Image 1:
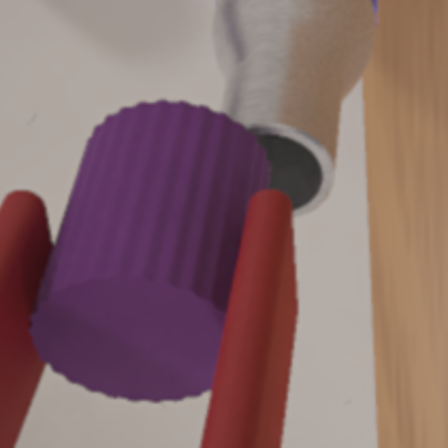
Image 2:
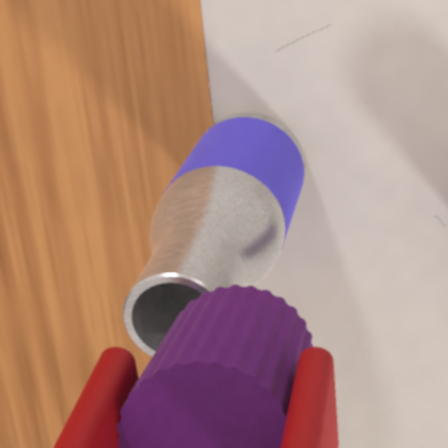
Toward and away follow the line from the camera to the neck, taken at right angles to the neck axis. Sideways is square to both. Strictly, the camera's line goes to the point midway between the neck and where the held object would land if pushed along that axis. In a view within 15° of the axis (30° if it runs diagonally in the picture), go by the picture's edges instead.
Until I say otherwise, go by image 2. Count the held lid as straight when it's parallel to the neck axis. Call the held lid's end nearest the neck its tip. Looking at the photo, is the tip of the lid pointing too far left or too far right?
It's pointing too far right.
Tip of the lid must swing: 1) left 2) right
1
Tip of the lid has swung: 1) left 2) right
2
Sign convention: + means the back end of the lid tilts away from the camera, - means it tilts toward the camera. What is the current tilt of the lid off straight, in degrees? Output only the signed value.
-6
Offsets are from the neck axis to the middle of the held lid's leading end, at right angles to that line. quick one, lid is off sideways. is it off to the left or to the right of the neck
to the right
